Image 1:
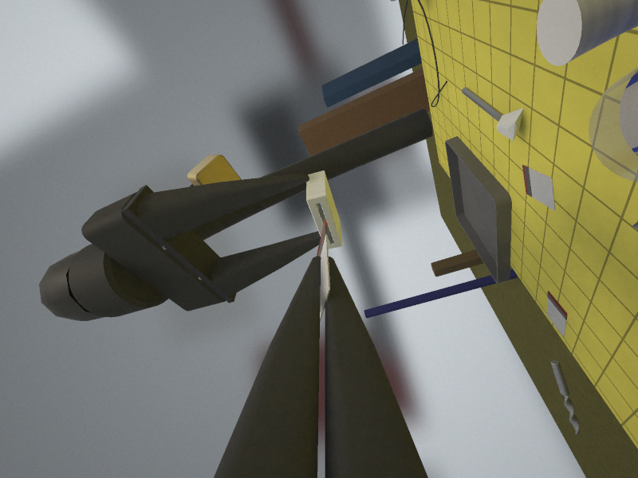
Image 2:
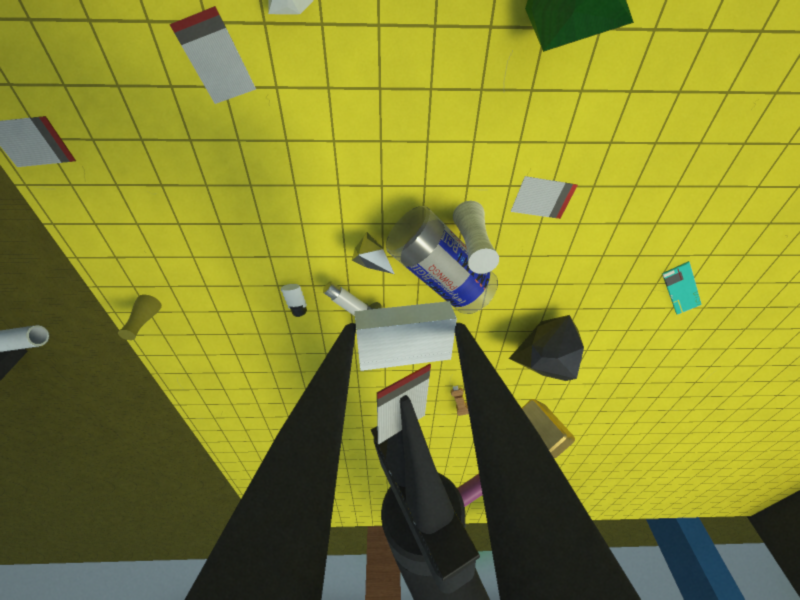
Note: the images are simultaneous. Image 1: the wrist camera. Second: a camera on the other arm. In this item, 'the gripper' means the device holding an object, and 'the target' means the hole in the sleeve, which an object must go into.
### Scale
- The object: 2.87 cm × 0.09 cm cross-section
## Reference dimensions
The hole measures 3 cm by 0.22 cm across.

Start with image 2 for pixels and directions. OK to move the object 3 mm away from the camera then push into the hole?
No. Twist the object 25 deg counterclockwise, as seen from its back end. Then make that move, and guide it straight in.
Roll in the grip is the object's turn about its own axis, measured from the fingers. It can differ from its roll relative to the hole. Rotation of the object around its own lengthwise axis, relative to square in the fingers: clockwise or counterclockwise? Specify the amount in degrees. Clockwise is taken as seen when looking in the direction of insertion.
8 deg clockwise
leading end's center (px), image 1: (320, 240)
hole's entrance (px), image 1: (325, 225)
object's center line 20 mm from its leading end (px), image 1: (321, 269)
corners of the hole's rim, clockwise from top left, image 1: (316, 204), (320, 203), (334, 243), (330, 244)
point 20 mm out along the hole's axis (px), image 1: (327, 251)
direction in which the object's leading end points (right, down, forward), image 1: [-0.02, -0.70, 0.71]
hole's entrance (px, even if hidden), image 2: (404, 356)
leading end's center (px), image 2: (404, 377)
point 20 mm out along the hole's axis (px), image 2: (403, 384)
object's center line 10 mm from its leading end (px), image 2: (404, 391)
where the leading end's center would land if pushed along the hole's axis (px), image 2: (405, 361)
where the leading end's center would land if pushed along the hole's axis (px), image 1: (320, 226)
